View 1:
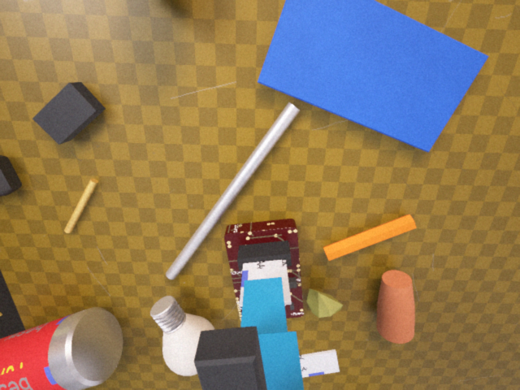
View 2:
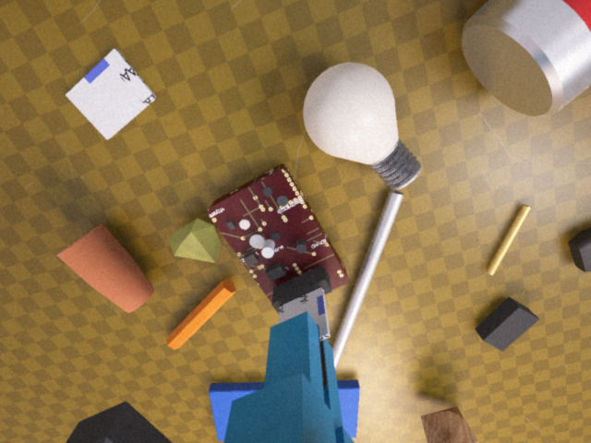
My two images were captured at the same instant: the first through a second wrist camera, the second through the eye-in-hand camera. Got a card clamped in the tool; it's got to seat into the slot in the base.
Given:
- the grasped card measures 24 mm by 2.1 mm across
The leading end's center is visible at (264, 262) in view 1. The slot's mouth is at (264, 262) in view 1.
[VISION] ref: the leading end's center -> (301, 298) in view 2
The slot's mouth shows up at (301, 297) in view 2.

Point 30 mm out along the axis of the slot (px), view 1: (265, 302)
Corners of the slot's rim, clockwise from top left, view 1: (242, 262), (285, 258), (286, 262), (243, 266)
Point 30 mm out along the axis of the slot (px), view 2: (302, 342)
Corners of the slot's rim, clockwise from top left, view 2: (279, 305), (322, 286), (324, 289), (281, 309)
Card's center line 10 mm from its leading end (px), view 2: (301, 311)
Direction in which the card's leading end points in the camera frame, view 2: [-0.01, -0.40, 0.92]
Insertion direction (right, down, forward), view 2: [-0.01, -0.40, 0.92]
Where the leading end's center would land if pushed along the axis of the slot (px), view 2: (301, 297)
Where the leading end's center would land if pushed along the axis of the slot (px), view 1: (264, 262)
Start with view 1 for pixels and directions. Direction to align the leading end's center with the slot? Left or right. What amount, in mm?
0 mm
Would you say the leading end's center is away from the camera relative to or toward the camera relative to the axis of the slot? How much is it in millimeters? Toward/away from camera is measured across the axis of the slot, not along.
0 mm
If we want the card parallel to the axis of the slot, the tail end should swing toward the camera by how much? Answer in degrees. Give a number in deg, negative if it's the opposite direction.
0
